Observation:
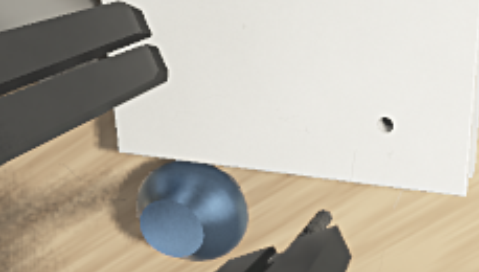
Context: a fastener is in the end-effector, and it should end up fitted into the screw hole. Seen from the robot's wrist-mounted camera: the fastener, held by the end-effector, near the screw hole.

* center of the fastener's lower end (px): (324, 216)
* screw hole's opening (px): (385, 125)
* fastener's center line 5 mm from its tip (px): (315, 227)
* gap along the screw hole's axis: 59.9 mm
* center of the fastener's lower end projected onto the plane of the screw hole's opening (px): (400, 120)
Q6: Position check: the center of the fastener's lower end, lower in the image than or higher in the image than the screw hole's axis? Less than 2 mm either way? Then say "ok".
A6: ok
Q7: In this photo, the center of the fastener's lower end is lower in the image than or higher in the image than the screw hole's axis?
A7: higher
